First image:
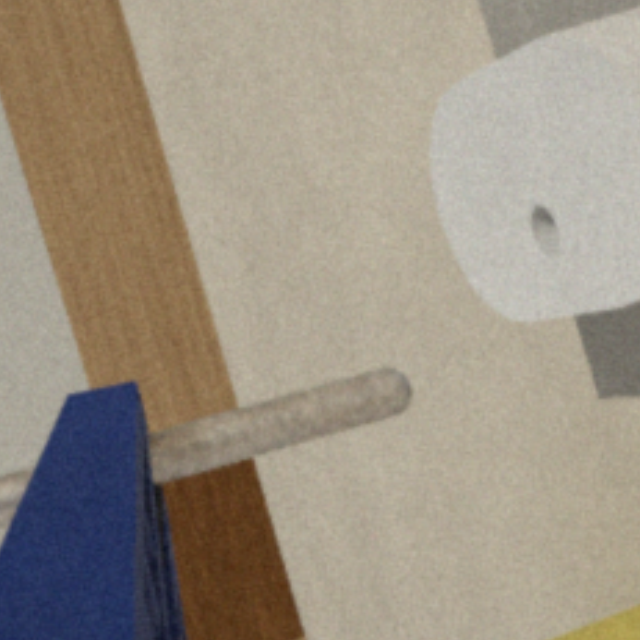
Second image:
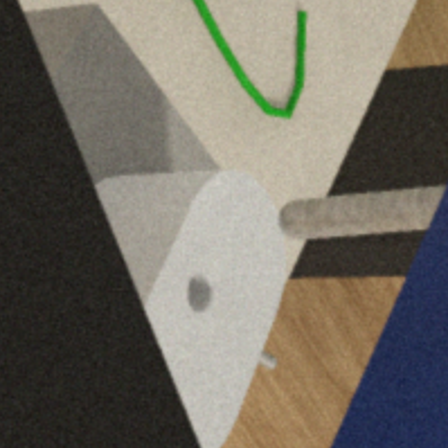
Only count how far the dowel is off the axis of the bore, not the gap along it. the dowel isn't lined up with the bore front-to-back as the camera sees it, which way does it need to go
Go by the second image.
back, away from the camera
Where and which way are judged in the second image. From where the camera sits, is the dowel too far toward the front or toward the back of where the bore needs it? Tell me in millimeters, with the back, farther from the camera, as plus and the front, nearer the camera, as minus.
-5.9 mm
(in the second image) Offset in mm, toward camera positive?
5.9 mm
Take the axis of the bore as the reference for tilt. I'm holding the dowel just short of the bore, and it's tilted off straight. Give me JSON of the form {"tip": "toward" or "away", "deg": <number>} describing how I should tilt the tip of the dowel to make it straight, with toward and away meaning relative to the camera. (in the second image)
{"tip": "away", "deg": 5.5}
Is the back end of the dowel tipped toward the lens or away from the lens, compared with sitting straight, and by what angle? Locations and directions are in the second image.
Away from the lens, 5.5°
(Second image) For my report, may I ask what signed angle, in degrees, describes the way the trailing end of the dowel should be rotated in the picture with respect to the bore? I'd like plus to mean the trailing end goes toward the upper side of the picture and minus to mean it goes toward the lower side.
-2.8°
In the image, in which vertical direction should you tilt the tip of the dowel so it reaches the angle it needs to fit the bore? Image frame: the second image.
Up
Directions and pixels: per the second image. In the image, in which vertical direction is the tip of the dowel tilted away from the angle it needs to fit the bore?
Down
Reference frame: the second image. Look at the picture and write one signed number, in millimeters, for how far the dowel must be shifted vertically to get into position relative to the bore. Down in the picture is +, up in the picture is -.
+8.7 mm
